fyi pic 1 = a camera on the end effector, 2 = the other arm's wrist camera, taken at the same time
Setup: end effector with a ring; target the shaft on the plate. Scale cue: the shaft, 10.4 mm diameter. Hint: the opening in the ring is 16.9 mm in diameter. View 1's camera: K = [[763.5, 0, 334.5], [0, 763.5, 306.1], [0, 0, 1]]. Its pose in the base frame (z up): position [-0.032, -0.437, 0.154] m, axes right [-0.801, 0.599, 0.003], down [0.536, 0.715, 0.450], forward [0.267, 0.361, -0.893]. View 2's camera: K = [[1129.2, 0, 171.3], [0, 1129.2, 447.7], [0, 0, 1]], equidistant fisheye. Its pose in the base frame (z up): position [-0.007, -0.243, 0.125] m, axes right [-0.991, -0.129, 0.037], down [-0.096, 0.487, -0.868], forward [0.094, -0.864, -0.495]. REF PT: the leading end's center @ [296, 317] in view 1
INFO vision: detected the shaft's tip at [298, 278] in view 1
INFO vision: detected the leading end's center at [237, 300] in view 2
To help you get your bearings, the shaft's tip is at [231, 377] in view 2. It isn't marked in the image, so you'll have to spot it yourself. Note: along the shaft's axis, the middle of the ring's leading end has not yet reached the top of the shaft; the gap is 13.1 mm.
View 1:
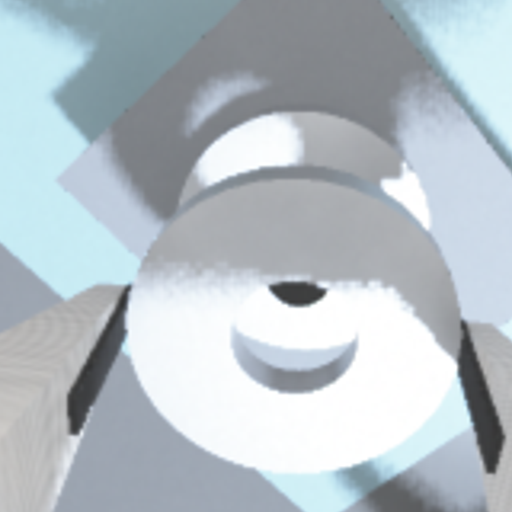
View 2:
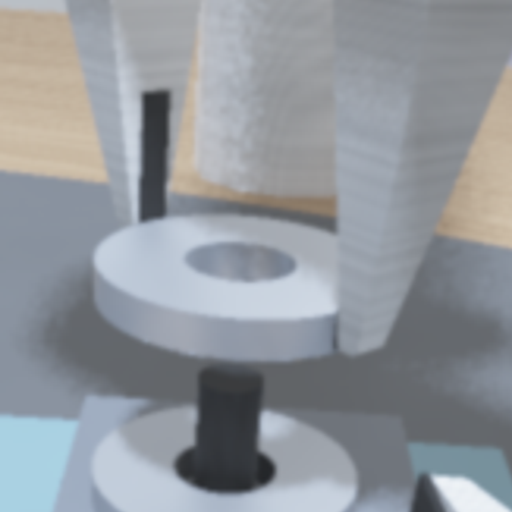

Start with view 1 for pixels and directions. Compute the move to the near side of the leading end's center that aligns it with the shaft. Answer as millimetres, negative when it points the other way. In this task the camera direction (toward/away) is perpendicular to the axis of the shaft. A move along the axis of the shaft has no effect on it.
0
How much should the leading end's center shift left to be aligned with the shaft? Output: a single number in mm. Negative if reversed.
0
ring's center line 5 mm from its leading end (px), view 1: [295, 335]
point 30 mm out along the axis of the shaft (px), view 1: [288, 384]
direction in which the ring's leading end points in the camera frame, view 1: [-0.01, -0.45, 0.89]
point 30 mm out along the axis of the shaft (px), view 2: [243, 193]
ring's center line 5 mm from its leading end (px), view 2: [240, 269]
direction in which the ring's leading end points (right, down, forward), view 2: [-0.04, 0.86, 0.50]
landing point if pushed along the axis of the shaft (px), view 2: [232, 378]
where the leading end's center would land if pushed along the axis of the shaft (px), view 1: [300, 277]
